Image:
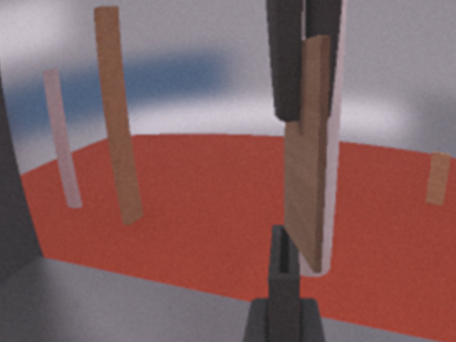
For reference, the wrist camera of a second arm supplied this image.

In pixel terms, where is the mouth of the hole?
(284, 247)

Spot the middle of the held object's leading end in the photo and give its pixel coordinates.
(300, 247)

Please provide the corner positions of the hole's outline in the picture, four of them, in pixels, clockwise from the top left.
(280, 227), (288, 227), (289, 273), (279, 273)

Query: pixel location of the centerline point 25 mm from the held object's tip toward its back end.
(302, 174)

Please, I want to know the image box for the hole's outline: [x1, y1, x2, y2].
[279, 227, 289, 273]

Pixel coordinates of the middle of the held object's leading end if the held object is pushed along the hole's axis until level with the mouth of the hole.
(300, 253)

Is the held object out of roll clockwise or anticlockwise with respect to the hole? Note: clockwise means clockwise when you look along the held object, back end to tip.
anticlockwise

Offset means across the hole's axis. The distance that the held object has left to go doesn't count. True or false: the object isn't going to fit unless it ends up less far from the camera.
False
